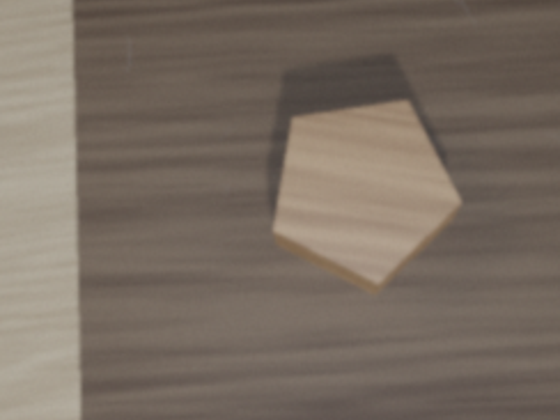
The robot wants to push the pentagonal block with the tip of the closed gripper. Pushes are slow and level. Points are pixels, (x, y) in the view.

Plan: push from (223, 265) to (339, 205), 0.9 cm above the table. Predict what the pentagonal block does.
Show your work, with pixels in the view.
In the view, it goes mostly right.
The center of mass is at (361, 195).
The push's line passes through the center of mass.
Pushing right, through the center of mass, slides it with almost no turn.
Answer: It slides along with almost no turn.
